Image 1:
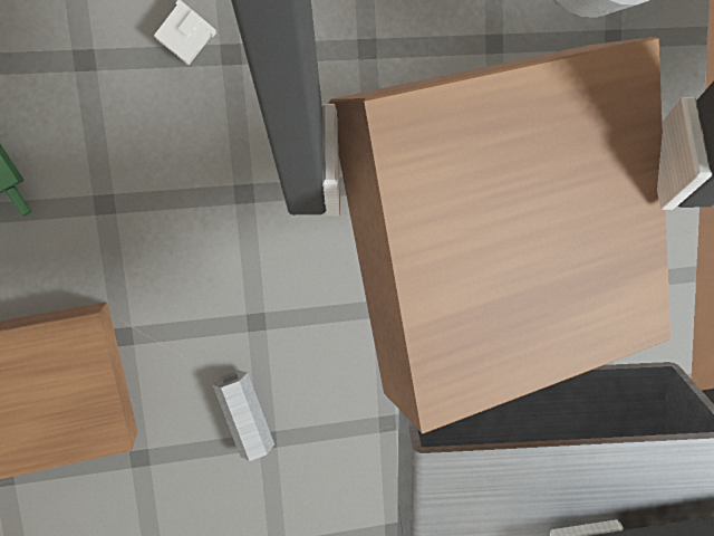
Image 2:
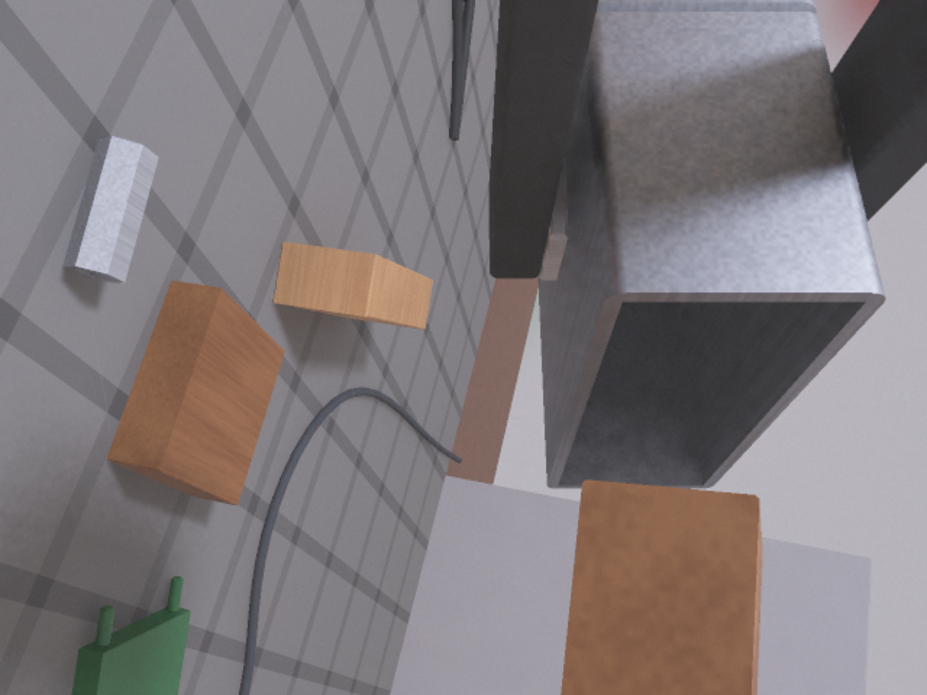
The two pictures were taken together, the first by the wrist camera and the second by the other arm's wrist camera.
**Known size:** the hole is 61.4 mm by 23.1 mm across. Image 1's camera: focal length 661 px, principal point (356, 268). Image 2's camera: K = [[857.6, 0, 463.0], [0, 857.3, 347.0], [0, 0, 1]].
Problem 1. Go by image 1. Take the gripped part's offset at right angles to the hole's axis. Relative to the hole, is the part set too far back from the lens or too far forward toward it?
Too far forward toward the lens, 5.8 mm.
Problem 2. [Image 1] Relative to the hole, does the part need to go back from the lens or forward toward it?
Back from the lens, 5.8 mm.
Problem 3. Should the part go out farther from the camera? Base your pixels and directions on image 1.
Yes
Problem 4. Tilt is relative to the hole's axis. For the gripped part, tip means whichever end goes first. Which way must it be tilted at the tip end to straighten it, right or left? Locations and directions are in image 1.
left
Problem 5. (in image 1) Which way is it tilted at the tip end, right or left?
right
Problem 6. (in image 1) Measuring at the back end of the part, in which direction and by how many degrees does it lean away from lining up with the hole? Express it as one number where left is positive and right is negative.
+11.2°
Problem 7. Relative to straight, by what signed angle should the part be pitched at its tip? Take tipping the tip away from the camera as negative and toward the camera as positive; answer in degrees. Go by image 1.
-4.3°
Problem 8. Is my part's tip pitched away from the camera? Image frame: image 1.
No.
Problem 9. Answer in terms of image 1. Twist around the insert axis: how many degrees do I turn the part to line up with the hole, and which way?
18.1°, clockwise
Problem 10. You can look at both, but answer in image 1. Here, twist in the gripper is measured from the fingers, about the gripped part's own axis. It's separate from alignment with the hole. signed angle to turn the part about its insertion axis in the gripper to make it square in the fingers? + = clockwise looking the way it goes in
+20.2°
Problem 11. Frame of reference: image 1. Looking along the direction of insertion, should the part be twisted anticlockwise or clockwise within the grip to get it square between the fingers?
clockwise
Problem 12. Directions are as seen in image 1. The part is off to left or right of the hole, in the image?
Left
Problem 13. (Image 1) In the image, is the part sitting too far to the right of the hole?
No
